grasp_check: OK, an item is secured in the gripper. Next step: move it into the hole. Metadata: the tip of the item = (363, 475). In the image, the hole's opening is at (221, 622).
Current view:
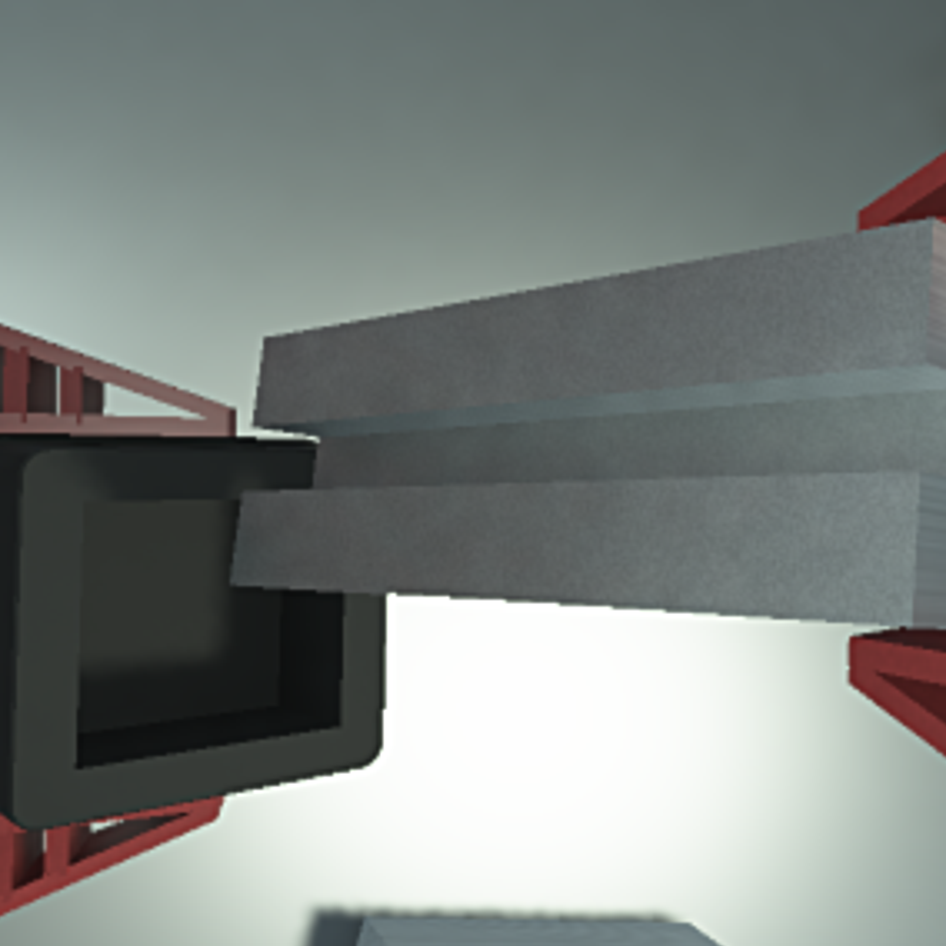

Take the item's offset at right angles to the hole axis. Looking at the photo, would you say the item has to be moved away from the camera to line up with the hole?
No

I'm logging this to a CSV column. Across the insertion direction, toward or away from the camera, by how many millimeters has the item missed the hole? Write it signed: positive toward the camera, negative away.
-8.0

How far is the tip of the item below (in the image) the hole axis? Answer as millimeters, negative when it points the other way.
-21.3

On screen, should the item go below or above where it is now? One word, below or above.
below

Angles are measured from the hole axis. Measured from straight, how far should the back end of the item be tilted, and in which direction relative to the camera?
3°, toward the camera

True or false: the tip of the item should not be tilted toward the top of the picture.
False

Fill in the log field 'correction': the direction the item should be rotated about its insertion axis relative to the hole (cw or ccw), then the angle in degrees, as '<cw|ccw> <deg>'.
ccw 8

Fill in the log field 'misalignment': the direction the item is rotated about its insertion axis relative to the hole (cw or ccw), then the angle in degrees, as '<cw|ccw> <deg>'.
cw 8

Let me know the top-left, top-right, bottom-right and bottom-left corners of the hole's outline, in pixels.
(83, 501), (347, 497), (341, 726), (75, 769)

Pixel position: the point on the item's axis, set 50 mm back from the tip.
(623, 464)

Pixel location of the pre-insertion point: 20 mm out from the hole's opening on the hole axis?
(290, 640)

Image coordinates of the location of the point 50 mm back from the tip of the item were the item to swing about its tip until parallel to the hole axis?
(595, 488)

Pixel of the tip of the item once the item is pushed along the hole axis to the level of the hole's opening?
(320, 472)
